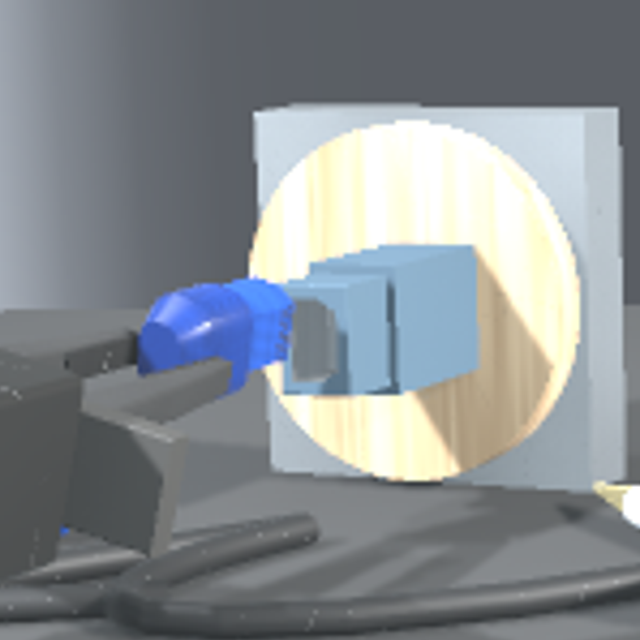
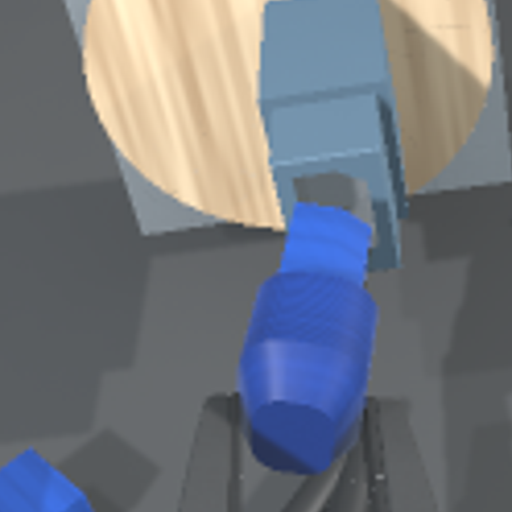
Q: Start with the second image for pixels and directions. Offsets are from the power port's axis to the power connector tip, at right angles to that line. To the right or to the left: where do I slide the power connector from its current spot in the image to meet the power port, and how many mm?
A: To the right, 1.2 mm

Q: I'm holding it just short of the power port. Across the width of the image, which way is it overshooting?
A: To the left.

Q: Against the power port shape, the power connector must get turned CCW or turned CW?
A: CCW

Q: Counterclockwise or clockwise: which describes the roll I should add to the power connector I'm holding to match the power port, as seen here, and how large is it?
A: Counterclockwise, 14.1°.

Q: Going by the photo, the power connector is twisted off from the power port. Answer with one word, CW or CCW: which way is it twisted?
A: CW

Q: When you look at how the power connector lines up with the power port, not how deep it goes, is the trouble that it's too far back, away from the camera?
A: No

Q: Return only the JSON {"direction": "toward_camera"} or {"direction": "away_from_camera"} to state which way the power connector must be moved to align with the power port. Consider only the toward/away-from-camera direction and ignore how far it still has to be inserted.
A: {"direction": "away_from_camera"}

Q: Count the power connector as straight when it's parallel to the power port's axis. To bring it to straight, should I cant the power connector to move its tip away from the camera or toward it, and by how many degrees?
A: Tip away from the camera, 4.7°

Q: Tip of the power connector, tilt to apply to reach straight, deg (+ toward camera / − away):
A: -4.7°

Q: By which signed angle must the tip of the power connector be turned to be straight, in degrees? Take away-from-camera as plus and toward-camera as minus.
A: +4.7°

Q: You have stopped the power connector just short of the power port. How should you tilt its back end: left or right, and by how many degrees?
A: Right, 8.4°

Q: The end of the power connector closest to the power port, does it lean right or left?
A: It leans right.

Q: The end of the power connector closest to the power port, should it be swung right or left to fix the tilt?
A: It should be swung left.
